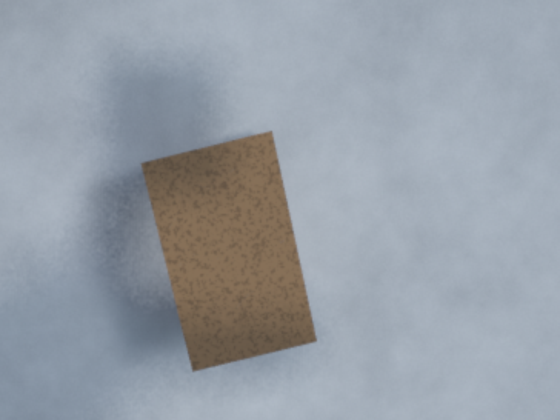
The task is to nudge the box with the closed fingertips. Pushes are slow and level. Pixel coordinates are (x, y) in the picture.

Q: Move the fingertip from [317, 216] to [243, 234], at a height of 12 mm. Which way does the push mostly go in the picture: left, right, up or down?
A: left

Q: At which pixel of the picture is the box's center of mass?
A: [221, 246]

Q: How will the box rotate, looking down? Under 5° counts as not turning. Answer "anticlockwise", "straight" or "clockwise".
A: straight
